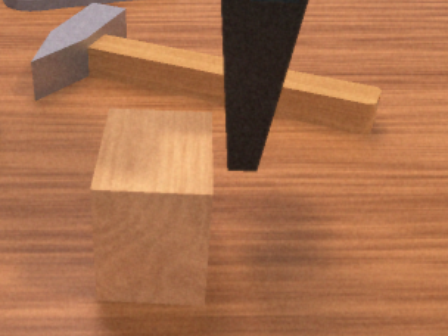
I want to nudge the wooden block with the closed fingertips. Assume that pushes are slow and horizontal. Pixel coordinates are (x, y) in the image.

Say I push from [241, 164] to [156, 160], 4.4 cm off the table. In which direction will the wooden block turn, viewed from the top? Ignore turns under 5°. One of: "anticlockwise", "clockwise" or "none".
anticlockwise
